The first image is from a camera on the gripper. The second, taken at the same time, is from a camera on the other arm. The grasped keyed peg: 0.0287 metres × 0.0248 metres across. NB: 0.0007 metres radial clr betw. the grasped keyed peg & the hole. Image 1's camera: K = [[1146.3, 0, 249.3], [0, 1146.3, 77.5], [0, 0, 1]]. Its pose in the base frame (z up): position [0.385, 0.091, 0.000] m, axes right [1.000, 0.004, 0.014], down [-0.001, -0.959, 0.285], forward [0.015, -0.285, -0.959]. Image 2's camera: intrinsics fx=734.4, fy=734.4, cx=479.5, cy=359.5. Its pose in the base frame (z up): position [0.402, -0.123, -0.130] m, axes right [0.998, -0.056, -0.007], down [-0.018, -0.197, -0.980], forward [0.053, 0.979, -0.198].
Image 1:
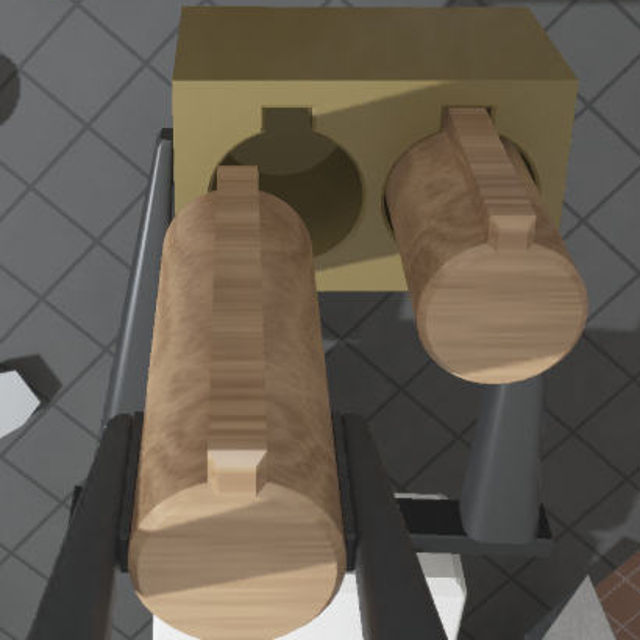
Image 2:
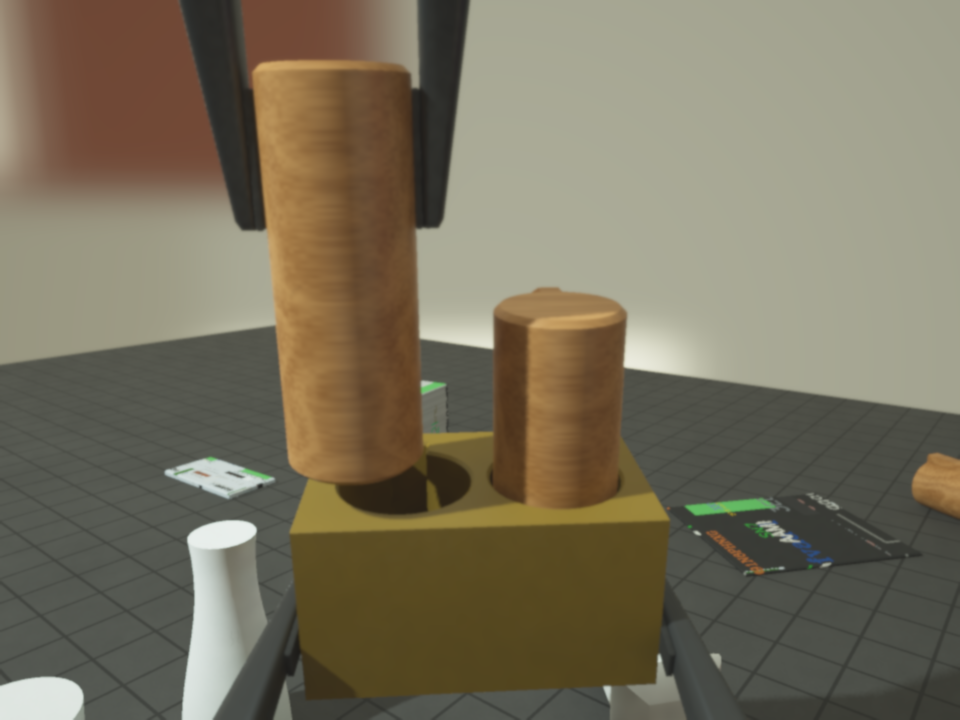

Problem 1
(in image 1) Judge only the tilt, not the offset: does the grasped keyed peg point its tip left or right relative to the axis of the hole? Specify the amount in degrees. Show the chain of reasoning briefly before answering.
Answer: Tip at [237, 249]
50 mm back along its center line: [237, 459]
If it were straight, that would be at [237, 459]
The difference has a component of 0.0 px right
At about 7.89 px/mm, that's 0.0 / 7.89 = 0.0 mm
Its rear end leans asin(0.0 / 50) = 0° that way
=> 0 degrees

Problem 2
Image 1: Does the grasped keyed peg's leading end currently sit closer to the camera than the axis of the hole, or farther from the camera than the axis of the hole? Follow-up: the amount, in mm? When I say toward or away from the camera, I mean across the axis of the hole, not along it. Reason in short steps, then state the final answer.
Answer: Image 1: tip at [237, 249], hole at [286, 199]
Image 2: tip at [357, 456], hole at [405, 479]
Let g be the gap along the axis, d the offset away from image 1's camera, and s the offset to the right in image 1
s ≈ -8.7 mm
In image 1 it looks 7.7 mm out along the axis: 0.49 g + 0.87 d + 0.04 s = 7.7
In image 2 it looks 4.7 mm out along the axis: 0.89 g - 0.46 d - 0.01 s = 4.7
Solving: g = 7.7 mm, d = 4.9 mm
=> 4.9 mm farther
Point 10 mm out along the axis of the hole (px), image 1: [289, 229]
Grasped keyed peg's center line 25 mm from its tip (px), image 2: [349, 328]
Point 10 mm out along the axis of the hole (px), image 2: [403, 433]
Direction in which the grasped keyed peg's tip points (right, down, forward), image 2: [0.01, 0.95, 0.31]
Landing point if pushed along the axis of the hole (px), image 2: [359, 493]
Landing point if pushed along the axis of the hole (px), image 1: [237, 225]
